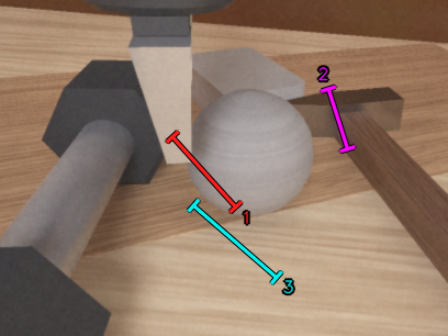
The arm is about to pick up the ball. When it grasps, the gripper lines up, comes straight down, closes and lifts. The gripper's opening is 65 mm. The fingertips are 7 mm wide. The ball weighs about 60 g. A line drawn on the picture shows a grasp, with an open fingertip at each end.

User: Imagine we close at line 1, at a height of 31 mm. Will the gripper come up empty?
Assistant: Yes
